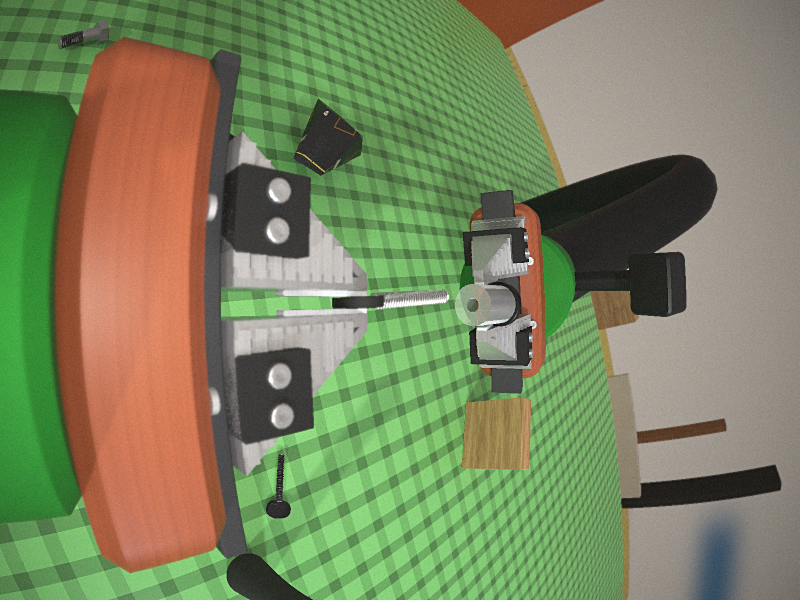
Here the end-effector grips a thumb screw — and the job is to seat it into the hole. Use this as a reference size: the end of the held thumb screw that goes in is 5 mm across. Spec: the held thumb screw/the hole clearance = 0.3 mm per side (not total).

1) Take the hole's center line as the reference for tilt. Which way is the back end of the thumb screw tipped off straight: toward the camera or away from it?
The back end is tipped away from the camera.
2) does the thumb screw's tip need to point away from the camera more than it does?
yes
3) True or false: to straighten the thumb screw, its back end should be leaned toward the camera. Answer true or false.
true
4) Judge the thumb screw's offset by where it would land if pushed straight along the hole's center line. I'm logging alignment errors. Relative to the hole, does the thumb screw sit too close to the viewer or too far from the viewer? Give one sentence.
It sits too close to the viewer.
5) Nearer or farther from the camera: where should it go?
farther
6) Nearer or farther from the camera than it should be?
nearer
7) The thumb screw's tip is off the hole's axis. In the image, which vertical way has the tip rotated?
Up
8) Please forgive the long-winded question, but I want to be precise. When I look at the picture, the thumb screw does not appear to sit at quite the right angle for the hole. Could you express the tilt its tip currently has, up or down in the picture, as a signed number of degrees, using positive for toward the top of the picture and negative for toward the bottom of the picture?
+2.4°
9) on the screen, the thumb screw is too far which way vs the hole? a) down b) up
b
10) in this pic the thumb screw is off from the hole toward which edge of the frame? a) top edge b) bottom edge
a
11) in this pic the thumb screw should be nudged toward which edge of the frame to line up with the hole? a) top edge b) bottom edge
b
